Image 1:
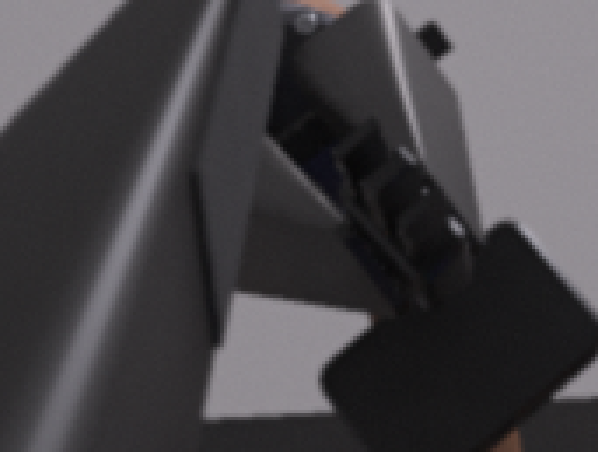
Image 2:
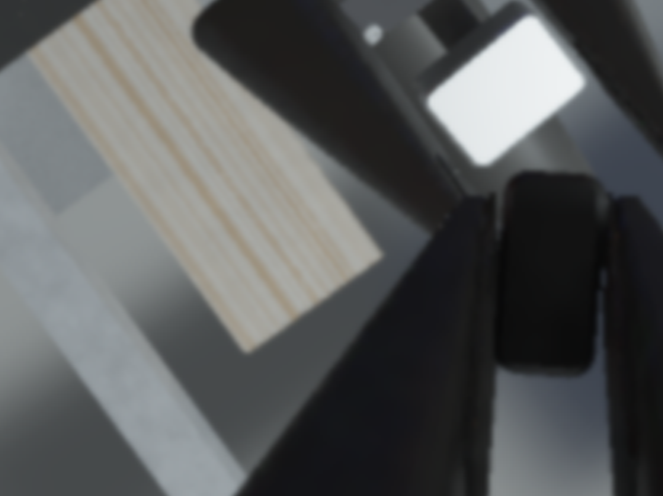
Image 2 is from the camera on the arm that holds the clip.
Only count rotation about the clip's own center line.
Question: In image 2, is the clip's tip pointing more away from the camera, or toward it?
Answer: Away

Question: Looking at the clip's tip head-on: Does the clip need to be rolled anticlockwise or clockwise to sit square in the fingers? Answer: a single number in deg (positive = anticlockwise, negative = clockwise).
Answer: -4
